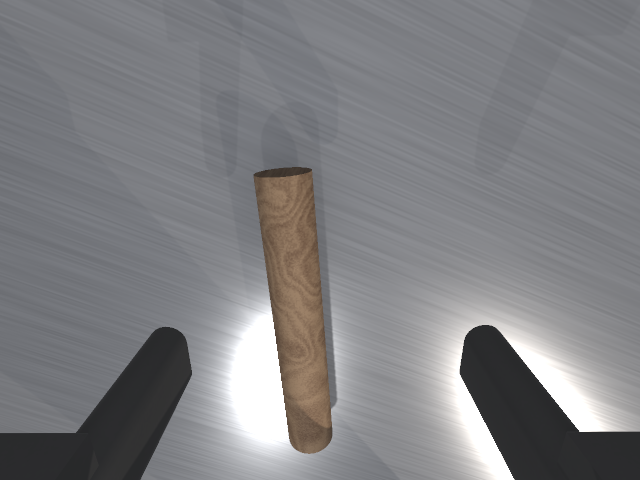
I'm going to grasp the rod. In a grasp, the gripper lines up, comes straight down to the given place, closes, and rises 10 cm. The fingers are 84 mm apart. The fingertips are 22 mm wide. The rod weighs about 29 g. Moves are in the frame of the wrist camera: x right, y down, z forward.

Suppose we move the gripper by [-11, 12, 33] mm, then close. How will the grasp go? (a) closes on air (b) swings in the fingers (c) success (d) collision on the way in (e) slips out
a
